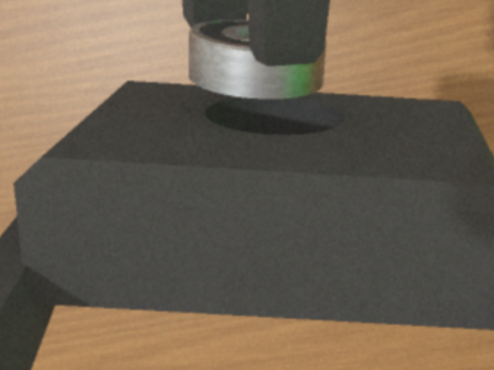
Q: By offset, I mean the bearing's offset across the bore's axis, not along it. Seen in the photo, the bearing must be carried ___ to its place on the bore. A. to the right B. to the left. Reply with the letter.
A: A
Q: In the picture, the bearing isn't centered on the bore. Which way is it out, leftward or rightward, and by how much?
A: Leftward, 2.4 mm
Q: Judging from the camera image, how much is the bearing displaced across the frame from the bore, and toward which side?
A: 2.4 mm toward the left
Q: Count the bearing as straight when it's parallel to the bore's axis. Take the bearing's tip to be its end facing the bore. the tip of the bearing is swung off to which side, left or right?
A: left
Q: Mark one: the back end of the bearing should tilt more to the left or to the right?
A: left
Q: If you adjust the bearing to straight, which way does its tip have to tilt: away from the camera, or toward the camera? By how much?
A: Toward the camera, 2 degrees
